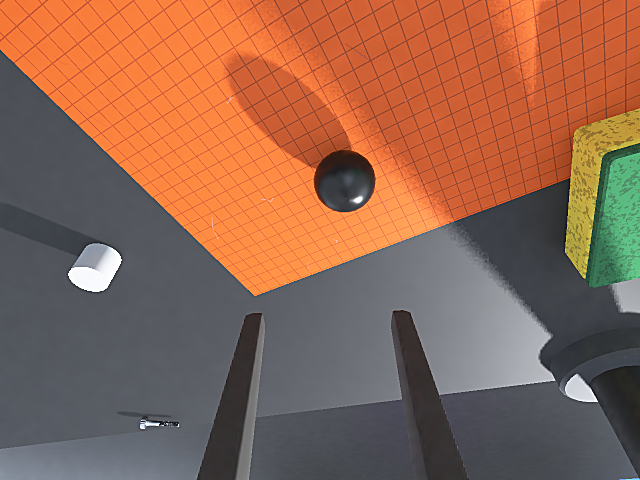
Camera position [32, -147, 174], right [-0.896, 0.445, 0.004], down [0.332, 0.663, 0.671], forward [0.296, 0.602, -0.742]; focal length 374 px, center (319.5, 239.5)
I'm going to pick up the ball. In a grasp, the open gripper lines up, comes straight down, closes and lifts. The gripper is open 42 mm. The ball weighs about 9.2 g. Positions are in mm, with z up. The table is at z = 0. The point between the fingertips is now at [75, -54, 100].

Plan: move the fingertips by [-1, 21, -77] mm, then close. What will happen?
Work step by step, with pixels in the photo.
Open fingertips: [303, 217] and [385, 215]
Their height above the table: 23 mm
Way in: clear.
The fingers overlap it by 3 mm from their tips.
They only catch its edge, so the first finger pushes it aside.
Answer: A finger catches its edge, and pushes it aside.

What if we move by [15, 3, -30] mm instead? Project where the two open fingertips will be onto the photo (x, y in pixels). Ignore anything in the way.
[243, 273] and [347, 271]

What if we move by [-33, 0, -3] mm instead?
[356, 283] and [493, 280]
